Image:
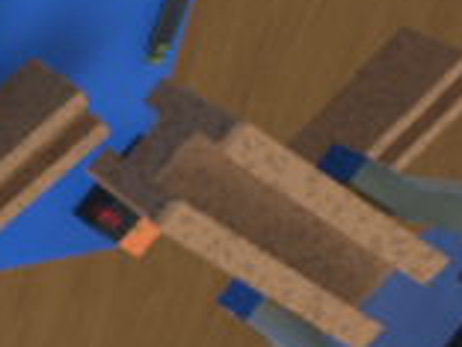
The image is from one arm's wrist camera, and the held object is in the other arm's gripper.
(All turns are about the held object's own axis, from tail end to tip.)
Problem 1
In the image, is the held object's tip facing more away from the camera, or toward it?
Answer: toward
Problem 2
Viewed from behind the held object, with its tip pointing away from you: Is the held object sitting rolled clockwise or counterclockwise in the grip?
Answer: counterclockwise
